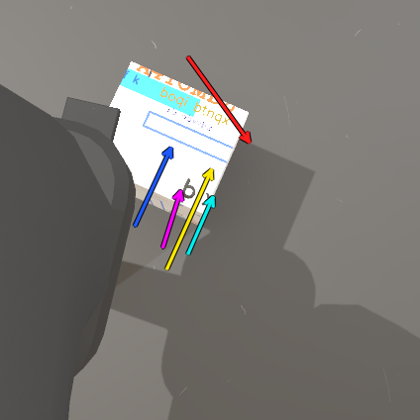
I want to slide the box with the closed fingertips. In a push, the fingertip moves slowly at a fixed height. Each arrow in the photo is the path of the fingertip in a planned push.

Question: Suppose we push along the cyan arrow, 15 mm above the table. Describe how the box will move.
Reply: It slides, and turns counterclockwise by about 30° (seen from above).
